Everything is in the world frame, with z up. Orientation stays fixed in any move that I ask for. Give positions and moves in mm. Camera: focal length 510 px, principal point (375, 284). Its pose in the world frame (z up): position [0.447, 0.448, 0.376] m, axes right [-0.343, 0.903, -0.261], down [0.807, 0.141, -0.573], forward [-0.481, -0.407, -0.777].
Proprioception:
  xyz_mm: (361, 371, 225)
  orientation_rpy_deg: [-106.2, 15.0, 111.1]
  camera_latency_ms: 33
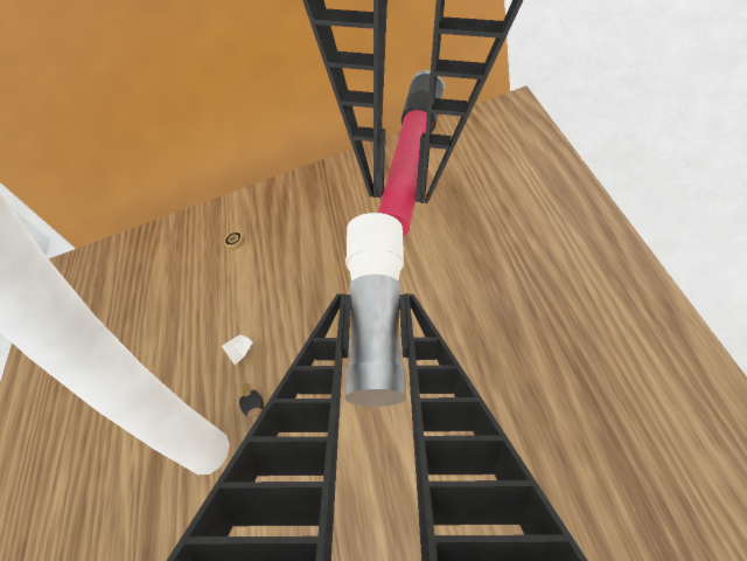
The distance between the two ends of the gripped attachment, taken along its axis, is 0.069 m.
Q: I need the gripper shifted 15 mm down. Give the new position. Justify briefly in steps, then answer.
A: Now at (361, 371, 225)
Move by (0, 0, -15)
x: 361 + 0 = 361
y: 371 + 0 = 371
z: 225 - 15 = 210
Answer: (361, 371, 210)

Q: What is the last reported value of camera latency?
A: 33 ms
